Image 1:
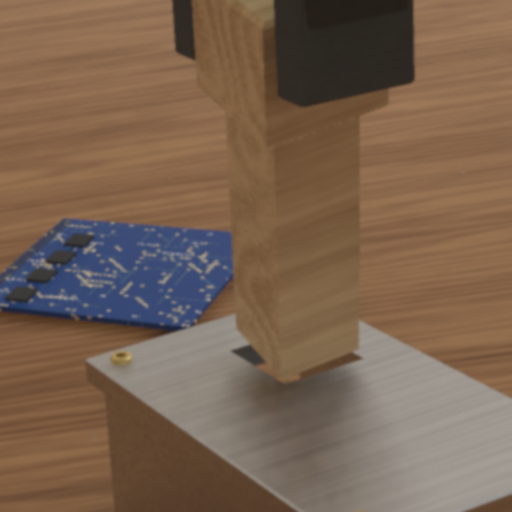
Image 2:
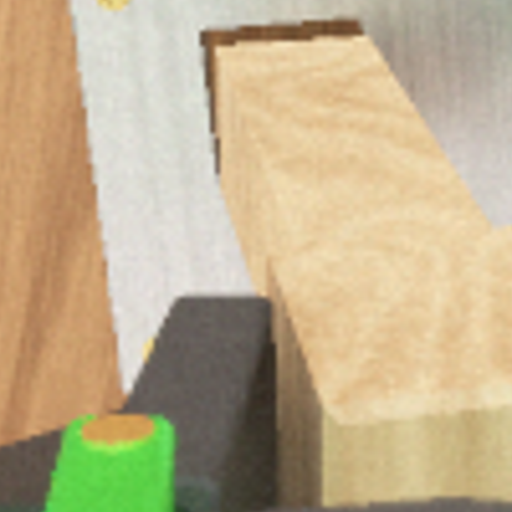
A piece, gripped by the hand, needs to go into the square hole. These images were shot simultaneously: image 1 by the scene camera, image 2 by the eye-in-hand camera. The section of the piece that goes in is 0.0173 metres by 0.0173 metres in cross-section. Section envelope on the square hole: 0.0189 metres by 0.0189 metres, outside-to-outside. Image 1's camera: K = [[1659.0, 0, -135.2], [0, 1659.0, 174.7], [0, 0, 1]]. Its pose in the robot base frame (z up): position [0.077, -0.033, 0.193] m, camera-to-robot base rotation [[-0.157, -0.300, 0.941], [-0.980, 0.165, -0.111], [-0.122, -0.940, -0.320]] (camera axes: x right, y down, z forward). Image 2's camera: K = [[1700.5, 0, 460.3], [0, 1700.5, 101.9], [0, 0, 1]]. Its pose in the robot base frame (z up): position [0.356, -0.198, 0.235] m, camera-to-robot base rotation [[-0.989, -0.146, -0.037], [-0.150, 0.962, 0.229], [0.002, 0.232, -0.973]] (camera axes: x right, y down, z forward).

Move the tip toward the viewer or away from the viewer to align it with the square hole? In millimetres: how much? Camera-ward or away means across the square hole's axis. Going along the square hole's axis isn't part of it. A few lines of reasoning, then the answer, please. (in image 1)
Image 1: tip at [296, 341], square hole at [295, 354]
Image 2: tip at [292, 109], square hole at [288, 102]
Let g be the gap along the axis, d the offset away from image 1's camera, and s the offset to the right in image 1
s ≈ 0.3 mm
In image 1 it looks 2.6 mm out along the axis: 0.9 g + 0.44 d = 2.6
In image 2 it looks 0.8 mm across the axis (right is positive): -0.99 d + 0.13 s = 0.8
Solving: g = 3.3 mm, d = -0.8 mm
So: away, 0.8 mm
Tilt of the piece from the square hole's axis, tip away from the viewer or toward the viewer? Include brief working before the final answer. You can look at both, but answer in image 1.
If it were straight, the piece would be seen about 65° from end-on
It's seen about 48° from end-on
Its back end leans 65 - 48 = 17° toward the viewer, so its tip points away from the viewer
So: away
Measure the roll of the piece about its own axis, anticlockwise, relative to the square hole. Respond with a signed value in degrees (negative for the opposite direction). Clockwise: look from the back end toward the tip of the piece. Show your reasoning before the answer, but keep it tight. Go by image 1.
Across its tip, its midline runs from [262, 355] to [331, 328]
Matched to the square hole, that would run from [264, 357] to [329, 326]
So it's rolled about 5° clockwise
So: -5
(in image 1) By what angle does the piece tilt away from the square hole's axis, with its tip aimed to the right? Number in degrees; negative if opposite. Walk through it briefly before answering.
Tip at [296, 341]
50 mm back along its center line: [291, 139]
If it were straight, that would be at [286, 104]
The difference has a component of 3.4 px to the right
At about 5.5 px/mm, that's 3.4 / 5.5 = 0.6 mm
Its back end leans asin(0.6 / 50) = 1° that way, so its tip points to the left
So: -1
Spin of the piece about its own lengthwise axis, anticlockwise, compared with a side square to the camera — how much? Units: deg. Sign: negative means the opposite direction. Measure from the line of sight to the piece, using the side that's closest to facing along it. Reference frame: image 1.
31
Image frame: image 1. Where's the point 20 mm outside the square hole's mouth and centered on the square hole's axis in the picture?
[291, 263]
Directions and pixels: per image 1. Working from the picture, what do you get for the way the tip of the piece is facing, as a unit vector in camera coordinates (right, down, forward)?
[0.17, 0.80, 0.57]
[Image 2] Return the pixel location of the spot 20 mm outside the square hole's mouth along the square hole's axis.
[270, 146]
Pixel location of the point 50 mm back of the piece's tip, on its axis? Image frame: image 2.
[387, 311]
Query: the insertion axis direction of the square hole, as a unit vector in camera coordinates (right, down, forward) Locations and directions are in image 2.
[0.00, -0.23, 0.97]
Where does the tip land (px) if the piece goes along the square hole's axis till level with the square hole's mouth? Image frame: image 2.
[295, 103]
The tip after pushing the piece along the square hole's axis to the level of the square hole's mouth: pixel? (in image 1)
[297, 356]
